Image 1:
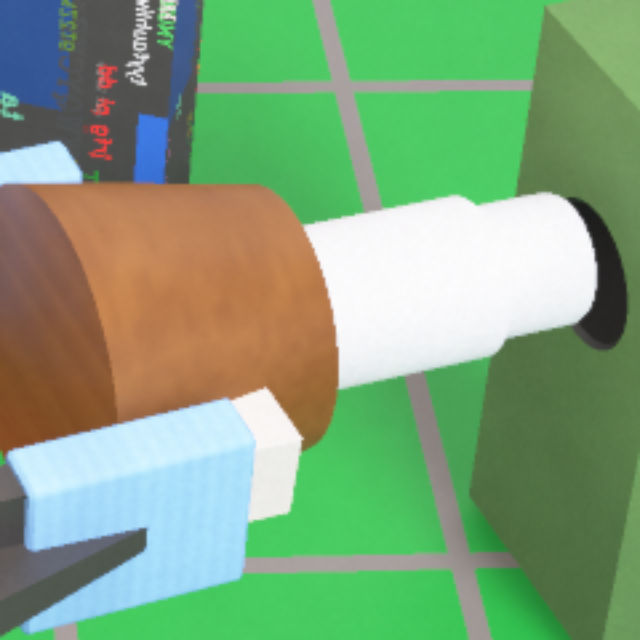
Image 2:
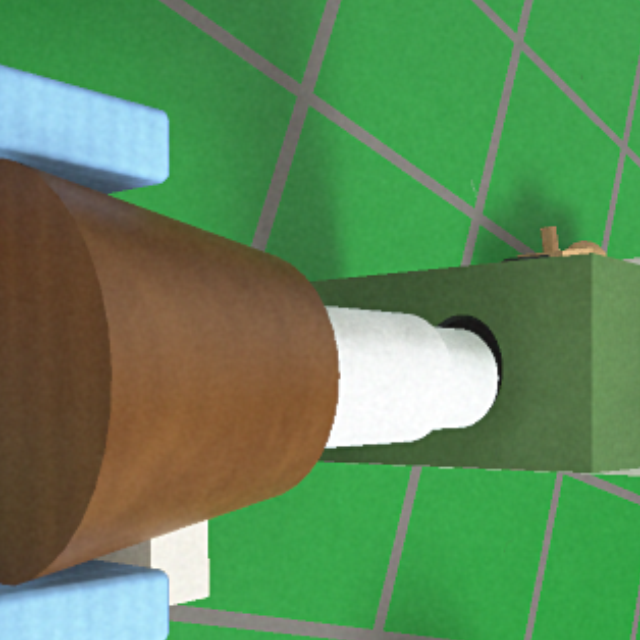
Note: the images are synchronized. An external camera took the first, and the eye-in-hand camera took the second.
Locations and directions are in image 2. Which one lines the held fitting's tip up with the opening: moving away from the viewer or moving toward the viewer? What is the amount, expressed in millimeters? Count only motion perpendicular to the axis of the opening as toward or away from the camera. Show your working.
Image 2: tip at (460, 378), opening at (460, 369)
Image 1: tip at (561, 257), opening at (586, 274)
Let g be the gap along the axis, d the offset away from image 2's camera, and s the offset downward in image 2
s ≈ 1.4 mm
In image 2 it looks -0.1 mm out along the axis: 0.7 g + 0.71 d = -0.1
In image 1 it looks -2.6 mm across the axis (down is positive): 0.68 d + 0.73 s = -2.6
Solving: g = 5.3 mm, d = -5.3 mm
So: Away, 5.3 mm

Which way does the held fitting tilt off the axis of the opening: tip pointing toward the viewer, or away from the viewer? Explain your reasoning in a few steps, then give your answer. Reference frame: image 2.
Tip at (460, 378)
50 mm back along its center line: (152, 375)
If it were straight, that would be at (138, 365)
The difference has a component of 13.5 px toward the viewer
At about 5.15 px/mm, that's 13.5 / 5.15 = 2.6 mm
Its rear end leans asin(2.6 / 50) = 3° that way, so its tip points away from the viewer
So: Away

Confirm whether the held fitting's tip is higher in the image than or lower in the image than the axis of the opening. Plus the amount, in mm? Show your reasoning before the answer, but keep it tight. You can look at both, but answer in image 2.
Tip at (460, 378), opening at (460, 369)
Gap along the axis ≈ 5.1 mm
Pushed straight in, it lands at (483, 379)
Its miss has a component of 8.2 px toward the bottom of the picture
Scale that way ≈ 5.99 px/mm
Offset = 8.2 / 5.99 = 1.4 mm
So: Lower, 1.4 mm

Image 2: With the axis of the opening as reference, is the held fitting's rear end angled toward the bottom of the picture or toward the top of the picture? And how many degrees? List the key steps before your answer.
Tip at (460, 378)
50 mm back along its center line: (152, 375)
If it were straight, that would be at (138, 365)
The difference has a component of 8.9 px toward the bottom of the picture
At about 8.95 px/mm, that's 8.9 / 8.95 = 1.0 mm
Its rear end leans asin(1.0 / 50) = 1° that way, so its tip points toward the top of the picture
So: Down, 1°
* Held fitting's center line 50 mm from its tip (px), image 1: (176, 337)
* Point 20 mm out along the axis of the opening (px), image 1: (437, 309)
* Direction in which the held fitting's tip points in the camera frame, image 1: [0.92, -0.15, 0.37]
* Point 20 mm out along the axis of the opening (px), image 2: (362, 365)
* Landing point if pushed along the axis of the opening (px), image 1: (599, 248)

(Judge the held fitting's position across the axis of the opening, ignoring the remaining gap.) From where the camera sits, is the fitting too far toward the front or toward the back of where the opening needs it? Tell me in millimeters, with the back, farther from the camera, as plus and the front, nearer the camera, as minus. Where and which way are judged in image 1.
-4.7 mm

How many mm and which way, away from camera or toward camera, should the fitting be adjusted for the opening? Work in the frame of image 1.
4.7 mm away from the camera.
